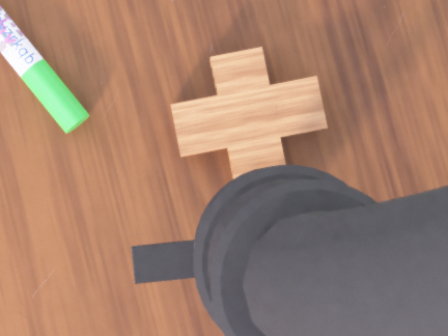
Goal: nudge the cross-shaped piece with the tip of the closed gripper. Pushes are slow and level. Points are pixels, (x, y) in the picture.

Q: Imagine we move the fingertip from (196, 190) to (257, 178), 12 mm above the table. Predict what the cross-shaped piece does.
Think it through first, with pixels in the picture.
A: In the picture, it goes mostly right.
The center of mass is at (248, 117).
The push's line passes below the center of mass.
Pushing right, below the center of mass, turns it counterclockwise.
Answer: It slides, and turns counterclockwise by about 25° (seen from above).
